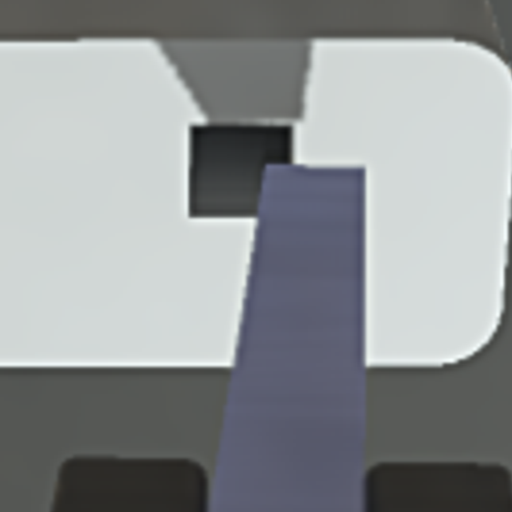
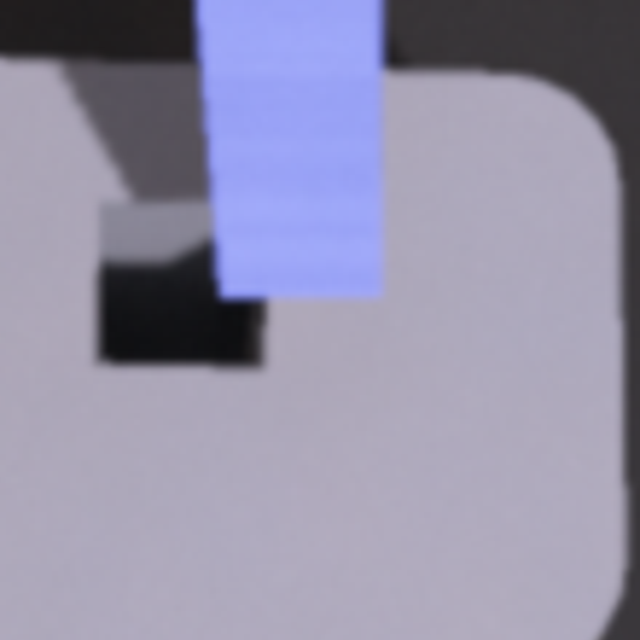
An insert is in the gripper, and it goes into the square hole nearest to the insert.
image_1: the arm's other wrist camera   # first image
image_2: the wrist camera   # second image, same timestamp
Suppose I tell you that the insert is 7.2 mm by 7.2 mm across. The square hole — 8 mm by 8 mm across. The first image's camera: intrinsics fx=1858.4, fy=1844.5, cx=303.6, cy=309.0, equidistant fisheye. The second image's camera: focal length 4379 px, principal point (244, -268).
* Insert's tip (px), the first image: (315, 212)
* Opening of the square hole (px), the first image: (241, 171)
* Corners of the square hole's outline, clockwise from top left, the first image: (187, 124), (295, 124), (293, 217), (189, 217)
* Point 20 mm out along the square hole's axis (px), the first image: (243, 309)
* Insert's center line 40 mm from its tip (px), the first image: (293, 475)
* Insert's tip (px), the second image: (301, 224)
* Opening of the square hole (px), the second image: (181, 284)
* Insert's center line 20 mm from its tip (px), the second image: (292, 13)
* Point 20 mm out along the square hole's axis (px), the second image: (194, 150)
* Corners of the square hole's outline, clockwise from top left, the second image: (99, 200), (268, 205), (265, 369), (94, 364)
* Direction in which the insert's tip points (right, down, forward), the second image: [0.03, 0.53, 0.84]
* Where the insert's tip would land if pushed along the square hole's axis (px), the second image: (293, 273)
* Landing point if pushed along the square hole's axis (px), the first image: (310, 163)
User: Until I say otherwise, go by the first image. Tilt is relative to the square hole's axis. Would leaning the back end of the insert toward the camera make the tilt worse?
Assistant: Yes
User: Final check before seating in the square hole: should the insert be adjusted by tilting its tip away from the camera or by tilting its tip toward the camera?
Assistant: It should be adjusted by tilting its tip 9° toward the camera.
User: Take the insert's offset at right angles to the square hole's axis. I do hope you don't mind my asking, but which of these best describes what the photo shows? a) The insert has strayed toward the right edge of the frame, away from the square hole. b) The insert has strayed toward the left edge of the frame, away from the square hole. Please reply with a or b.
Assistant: a
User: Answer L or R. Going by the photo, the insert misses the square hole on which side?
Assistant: R
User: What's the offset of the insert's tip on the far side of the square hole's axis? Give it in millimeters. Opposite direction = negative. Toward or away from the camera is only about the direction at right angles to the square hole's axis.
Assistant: -0.4
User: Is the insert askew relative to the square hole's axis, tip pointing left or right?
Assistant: Right
